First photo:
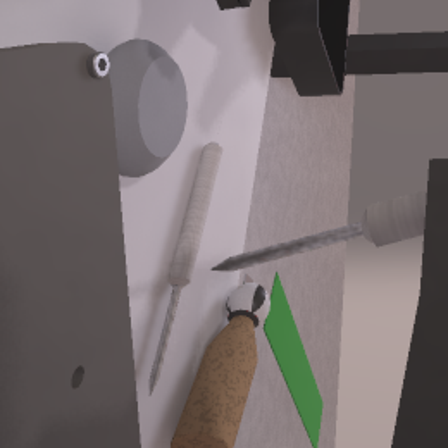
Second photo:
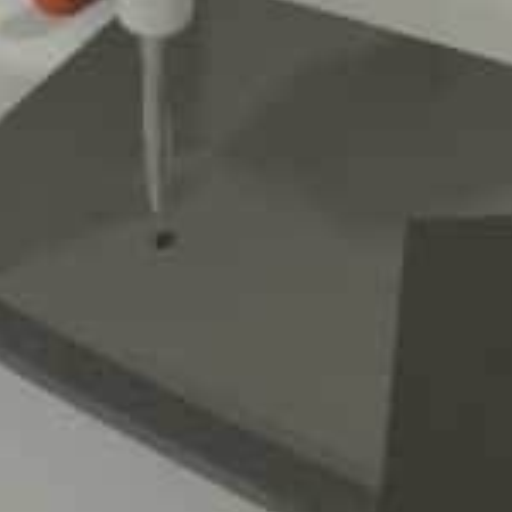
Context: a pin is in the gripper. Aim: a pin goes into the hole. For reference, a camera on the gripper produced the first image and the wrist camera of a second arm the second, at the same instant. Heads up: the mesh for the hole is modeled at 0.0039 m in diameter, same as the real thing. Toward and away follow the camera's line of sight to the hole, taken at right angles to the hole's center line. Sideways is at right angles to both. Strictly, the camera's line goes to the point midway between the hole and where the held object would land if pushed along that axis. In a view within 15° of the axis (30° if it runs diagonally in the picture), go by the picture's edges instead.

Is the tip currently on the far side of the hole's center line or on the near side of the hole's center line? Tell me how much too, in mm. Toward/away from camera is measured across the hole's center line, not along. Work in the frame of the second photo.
Near side, 19 mm
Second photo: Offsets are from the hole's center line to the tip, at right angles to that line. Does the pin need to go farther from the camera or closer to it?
Farther from the camera, by 19 mm.
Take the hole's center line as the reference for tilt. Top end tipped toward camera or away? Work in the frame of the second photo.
toward
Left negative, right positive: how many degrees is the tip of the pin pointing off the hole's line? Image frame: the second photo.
-11°
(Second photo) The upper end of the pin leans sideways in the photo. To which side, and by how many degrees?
Right, 11°
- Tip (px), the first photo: (211, 269)
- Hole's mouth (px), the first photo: (77, 377)
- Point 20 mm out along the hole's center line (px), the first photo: (177, 375)
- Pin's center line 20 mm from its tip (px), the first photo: (298, 246)
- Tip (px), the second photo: (157, 213)
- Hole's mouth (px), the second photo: (163, 239)
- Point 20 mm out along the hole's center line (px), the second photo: (130, 144)
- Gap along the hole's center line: 23 mm
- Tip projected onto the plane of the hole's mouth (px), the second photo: (197, 325)
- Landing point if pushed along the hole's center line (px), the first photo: (104, 271)
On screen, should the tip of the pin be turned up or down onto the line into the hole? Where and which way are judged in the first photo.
up
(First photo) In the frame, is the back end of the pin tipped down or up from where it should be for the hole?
up
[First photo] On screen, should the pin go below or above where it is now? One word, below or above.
below
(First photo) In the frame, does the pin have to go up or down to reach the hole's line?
It has to go down in the frame.
